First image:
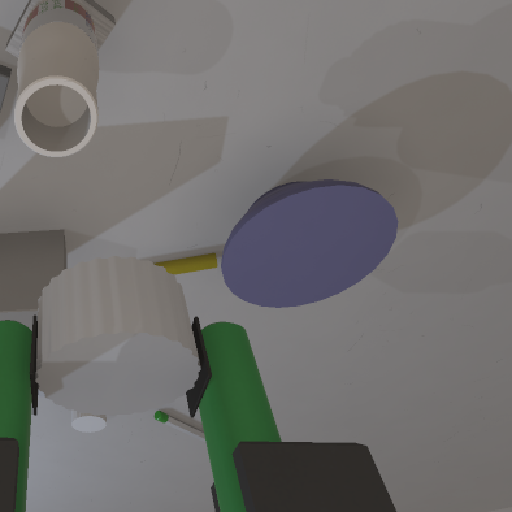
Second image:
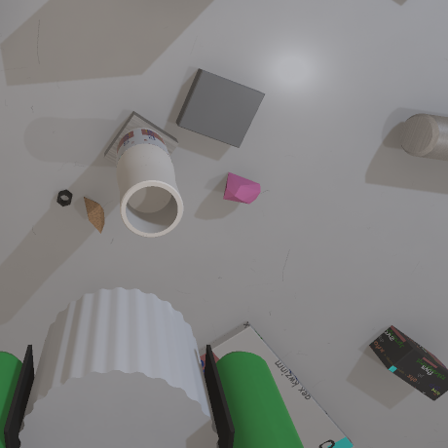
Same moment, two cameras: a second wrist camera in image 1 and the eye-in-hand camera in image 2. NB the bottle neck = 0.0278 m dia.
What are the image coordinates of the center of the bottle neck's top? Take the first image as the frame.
(56, 120)
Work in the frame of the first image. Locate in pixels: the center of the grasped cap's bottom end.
(110, 307)
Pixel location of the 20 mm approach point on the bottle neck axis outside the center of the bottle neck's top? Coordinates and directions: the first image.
(54, 152)
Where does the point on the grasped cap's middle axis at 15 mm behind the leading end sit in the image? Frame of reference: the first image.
(115, 362)
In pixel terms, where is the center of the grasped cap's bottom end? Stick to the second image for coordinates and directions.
(120, 354)
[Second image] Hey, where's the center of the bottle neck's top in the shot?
(151, 210)
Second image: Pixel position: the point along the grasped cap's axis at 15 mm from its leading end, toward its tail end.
(118, 427)
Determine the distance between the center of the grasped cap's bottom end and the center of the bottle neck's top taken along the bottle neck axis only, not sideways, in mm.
76 mm
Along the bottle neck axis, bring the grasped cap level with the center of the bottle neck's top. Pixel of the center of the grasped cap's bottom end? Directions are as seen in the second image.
(119, 194)
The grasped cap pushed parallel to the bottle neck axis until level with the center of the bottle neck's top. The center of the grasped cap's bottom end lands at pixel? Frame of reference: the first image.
(97, 141)
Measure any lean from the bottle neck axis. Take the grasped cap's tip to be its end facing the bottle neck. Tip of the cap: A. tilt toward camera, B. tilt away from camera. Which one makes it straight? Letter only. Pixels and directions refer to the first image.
B
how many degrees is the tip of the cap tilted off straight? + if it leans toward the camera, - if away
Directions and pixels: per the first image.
+3°
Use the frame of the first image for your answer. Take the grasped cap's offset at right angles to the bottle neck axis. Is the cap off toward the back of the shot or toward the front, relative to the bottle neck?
Toward the back
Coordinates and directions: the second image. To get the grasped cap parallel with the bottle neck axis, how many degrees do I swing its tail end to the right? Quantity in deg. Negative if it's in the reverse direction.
1
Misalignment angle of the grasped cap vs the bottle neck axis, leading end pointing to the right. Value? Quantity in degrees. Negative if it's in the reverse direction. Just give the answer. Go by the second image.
1
